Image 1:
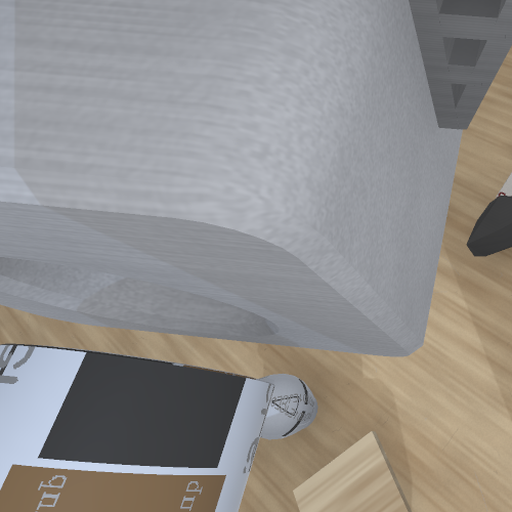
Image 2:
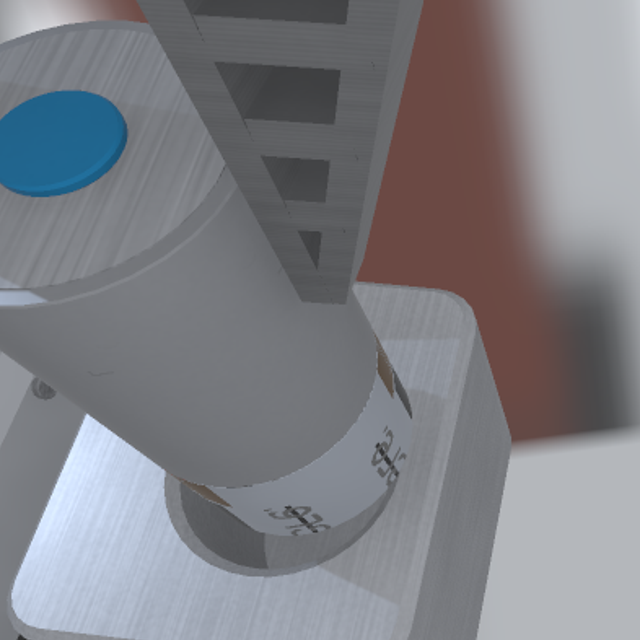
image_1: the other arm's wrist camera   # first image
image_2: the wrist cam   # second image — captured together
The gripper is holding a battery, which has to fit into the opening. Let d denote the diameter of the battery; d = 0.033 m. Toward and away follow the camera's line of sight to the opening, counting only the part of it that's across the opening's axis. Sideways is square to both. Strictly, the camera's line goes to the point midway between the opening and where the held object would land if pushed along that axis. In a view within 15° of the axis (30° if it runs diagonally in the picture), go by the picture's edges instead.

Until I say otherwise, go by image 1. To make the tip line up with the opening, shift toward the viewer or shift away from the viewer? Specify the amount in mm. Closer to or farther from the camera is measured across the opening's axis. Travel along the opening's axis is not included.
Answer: 3 mm toward
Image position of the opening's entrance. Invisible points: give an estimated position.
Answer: (131, 304)
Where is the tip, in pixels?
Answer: (152, 366)
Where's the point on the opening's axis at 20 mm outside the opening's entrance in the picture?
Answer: (60, 465)
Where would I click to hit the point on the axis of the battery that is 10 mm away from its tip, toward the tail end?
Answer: (121, 443)
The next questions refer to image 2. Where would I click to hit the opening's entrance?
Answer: (284, 461)
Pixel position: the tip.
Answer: (307, 435)
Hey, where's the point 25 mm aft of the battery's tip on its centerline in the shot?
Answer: (238, 354)
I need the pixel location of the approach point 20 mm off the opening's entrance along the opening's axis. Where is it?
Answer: (230, 407)
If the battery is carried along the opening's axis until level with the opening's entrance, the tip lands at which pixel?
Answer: (322, 453)
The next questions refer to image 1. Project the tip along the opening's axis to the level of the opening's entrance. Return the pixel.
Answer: (173, 316)
